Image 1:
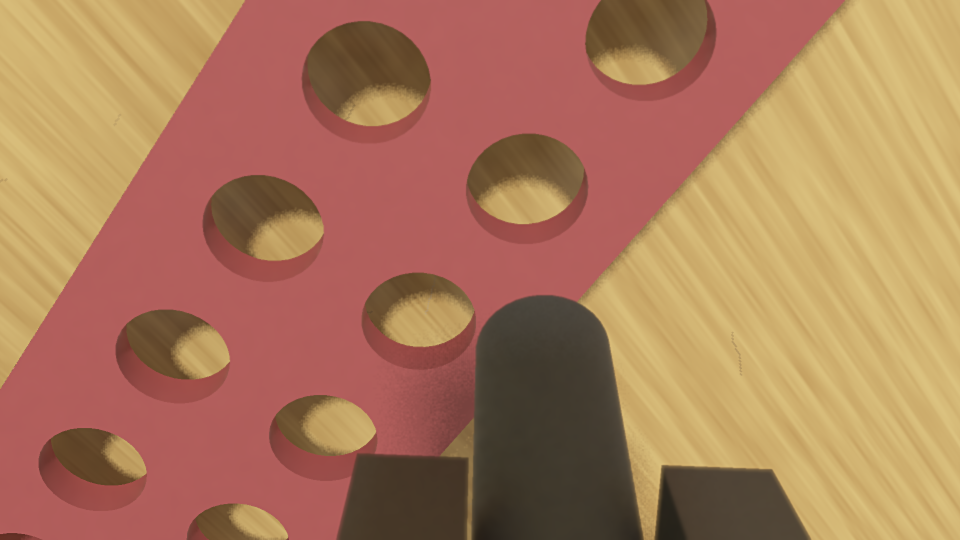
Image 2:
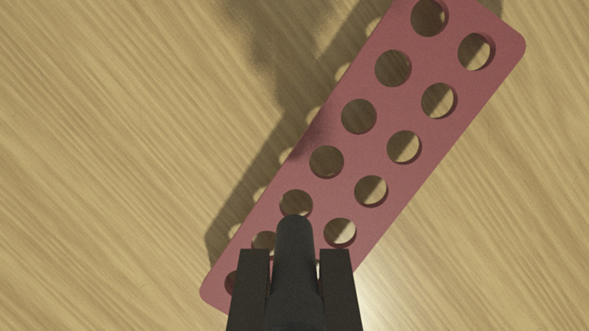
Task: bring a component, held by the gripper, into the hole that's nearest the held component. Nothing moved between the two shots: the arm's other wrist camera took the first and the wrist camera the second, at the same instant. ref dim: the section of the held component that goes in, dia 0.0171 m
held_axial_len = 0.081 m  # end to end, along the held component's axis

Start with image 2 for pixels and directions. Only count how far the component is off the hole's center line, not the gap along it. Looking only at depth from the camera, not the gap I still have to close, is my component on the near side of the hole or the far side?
It's on the near side.
